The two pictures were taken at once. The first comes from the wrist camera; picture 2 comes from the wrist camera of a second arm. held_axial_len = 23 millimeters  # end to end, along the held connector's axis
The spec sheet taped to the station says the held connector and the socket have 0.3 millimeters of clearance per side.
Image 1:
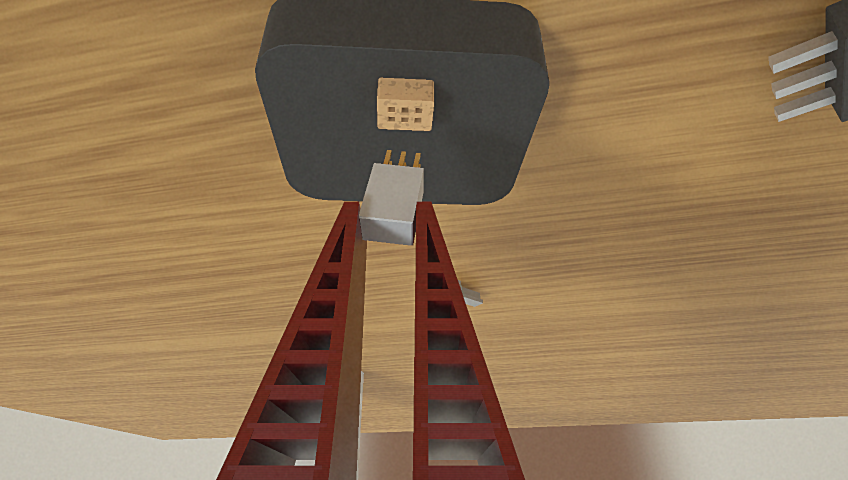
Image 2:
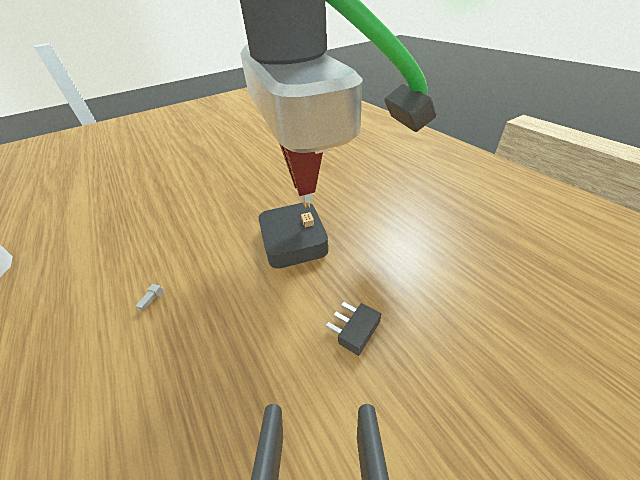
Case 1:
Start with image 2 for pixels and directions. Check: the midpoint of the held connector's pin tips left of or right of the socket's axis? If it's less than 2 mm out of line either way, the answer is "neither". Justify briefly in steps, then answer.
Tip at (306, 205), socket at (307, 217)
Gap along the axis ≈ 14.9 mm
Pushed straight in, it lands at (308, 216)
Its miss has a component of 0.8 px right
Scale that way ≈ 0.92 px/mm
Offset = 0.8 / 0.92 = 0.9 mm
Answer: neither

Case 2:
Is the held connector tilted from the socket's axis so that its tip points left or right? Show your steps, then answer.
Tip at (306, 205)
10 mm back along its center line: (306, 197)
If it were straight, that would be at (305, 198)
The difference has a component of 1.1 px right
At about 0.97 px/mm, that's 1.1 / 0.97 = 1.1 mm
Its rear end leans asin(1.1 / 10) = 6° that way, so its tip points left
Answer: left

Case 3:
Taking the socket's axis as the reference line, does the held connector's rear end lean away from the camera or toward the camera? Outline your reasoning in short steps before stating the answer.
Tip at (306, 205)
10 mm back along its center line: (306, 197)
If it were straight, that would be at (305, 198)
The difference has a component of 0.9 px away from the camera
At about 0.56 px/mm, that's 0.9 / 0.56 = 1.6 mm
Its rear end leans asin(1.6 / 10) = 9° that way, so its tip points toward the camera
Answer: away

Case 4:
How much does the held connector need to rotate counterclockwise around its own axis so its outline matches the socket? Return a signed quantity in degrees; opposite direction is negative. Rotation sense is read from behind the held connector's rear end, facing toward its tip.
-3
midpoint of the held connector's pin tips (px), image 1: (403, 158)
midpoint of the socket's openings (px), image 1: (405, 115)
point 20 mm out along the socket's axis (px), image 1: (403, 177)
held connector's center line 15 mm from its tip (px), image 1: (393, 203)
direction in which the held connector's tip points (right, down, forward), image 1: [0.14, -0.78, 0.62]
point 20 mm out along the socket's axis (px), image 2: (305, 202)
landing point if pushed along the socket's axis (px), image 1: (405, 113)

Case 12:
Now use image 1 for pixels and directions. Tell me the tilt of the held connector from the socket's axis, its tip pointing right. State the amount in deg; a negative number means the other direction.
+8

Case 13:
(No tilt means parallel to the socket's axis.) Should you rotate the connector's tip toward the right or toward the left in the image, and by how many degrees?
Toward the left, 8°
